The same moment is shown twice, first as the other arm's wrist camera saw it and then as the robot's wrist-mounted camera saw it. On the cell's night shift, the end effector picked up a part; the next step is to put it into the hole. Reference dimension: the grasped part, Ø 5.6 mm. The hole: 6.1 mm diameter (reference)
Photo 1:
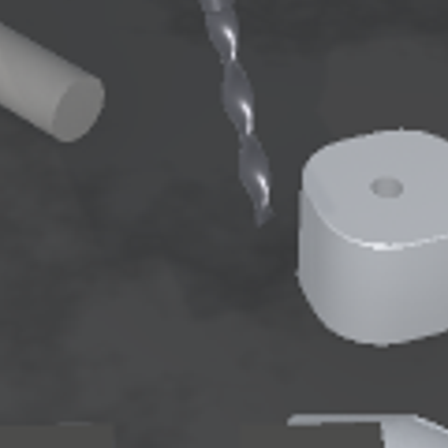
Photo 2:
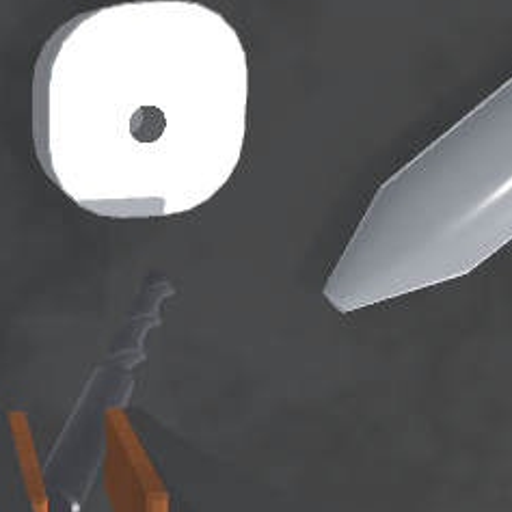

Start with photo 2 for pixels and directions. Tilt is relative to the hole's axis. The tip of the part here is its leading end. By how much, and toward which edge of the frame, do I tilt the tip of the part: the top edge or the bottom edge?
7° toward the bottom edge

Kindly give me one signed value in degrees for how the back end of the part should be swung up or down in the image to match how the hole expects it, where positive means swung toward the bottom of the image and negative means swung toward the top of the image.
-7°

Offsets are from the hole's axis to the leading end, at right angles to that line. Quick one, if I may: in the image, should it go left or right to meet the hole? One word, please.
left

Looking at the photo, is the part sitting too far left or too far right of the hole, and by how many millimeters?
Too far right, 3.9 mm

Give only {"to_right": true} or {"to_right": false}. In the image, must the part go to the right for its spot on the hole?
{"to_right": false}

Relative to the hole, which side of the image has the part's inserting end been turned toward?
Right

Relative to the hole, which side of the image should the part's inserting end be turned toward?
Left

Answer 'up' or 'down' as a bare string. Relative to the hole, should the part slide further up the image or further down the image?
up

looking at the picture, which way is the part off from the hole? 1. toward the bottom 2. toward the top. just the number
1

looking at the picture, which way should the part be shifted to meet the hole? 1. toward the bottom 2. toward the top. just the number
2
